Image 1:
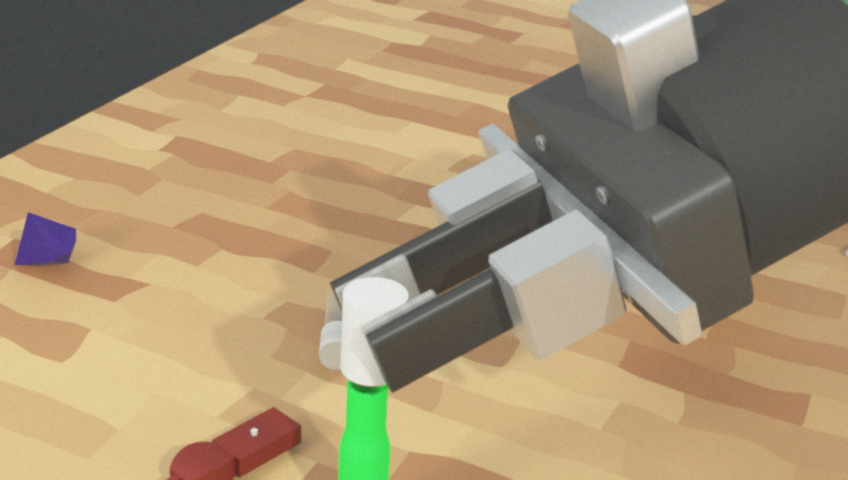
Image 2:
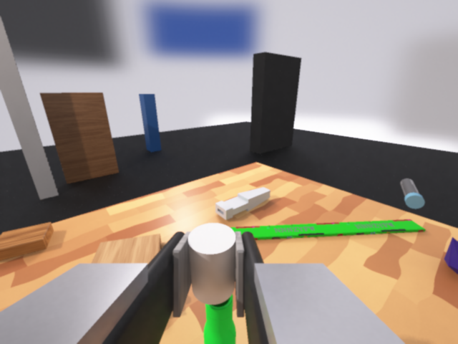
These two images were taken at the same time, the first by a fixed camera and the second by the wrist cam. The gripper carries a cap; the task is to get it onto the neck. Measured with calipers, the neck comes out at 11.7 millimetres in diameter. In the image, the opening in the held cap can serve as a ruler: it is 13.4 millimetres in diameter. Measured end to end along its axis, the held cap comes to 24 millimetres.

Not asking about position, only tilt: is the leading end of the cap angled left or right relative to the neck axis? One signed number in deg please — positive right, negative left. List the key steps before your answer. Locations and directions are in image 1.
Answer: Leading end at (372, 368)
20 mm back along its center line: (375, 306)
If it were straight, that would be at (374, 306)
The difference has a component of 0.2 px right
At about 3.73 px/mm, that's 0.2 / 3.73 = 0.1 mm
Its tail end leans asin(0.1 / 20) = 0° that way
So: 0

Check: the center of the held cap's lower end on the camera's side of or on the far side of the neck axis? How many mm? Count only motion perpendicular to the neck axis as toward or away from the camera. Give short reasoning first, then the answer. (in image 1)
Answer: Image 1: leading end at (372, 368), neck at (367, 383)
Image 2: leading end at (213, 285), neck at (218, 296)
Let g be the gap along the axis, d the offset away from image 1's camera, and s the offset to the right in image 1
s ≈ 1.0 mm
In image 1 it looks 4.3 mm out along the axis: 0.81 g + 0.58 d = 4.3
In image 2 it looks -2.1 mm across the axis (right is positive): 0.89 d - 0.45 s = -2.1
Solving: g = 6.6 mm, d = -1.9 mm
So: 1.9 mm to the camera's side
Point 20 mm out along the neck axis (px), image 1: (370, 323)
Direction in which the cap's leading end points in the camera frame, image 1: [-0.06, 0.87, 0.48]
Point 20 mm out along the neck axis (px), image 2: (218, 258)
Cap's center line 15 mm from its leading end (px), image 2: (212, 256)
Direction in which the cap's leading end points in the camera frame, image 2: [0.00, 0.93, 0.36]
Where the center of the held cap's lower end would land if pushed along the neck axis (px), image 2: (214, 296)
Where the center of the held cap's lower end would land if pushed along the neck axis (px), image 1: (371, 387)
